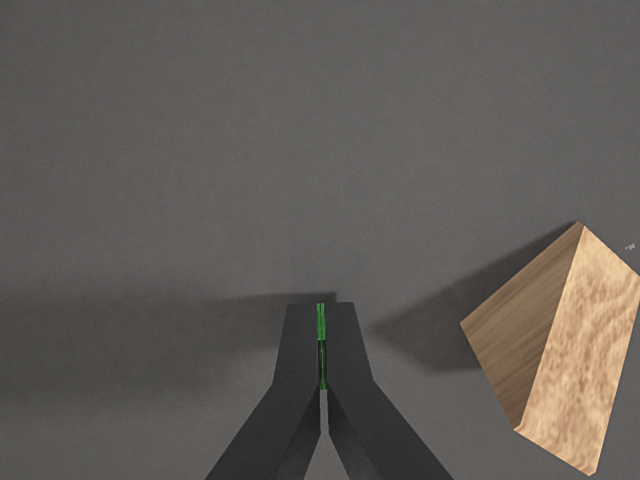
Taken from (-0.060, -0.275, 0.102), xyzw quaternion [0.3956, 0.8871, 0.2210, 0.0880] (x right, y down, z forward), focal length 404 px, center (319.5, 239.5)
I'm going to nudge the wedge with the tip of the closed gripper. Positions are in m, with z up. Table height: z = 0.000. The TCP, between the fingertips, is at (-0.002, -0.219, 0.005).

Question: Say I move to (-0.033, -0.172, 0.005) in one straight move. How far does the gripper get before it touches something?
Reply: About 0.028 m

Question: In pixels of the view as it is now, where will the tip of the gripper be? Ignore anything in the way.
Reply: (498, 347)

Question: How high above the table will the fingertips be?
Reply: 0.005 m

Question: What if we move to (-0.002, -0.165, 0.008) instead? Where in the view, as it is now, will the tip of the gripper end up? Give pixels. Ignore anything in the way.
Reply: (438, 414)

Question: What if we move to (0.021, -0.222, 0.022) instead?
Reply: (261, 409)

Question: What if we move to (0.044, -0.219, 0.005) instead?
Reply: (230, 407)
